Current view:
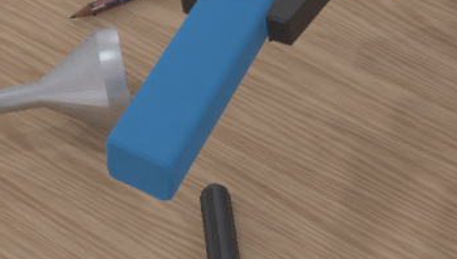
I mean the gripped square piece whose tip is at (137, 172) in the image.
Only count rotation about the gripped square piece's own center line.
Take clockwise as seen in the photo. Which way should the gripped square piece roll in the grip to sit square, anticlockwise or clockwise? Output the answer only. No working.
anticlockwise
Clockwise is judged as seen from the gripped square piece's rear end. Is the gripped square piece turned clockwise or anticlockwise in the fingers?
anticlockwise
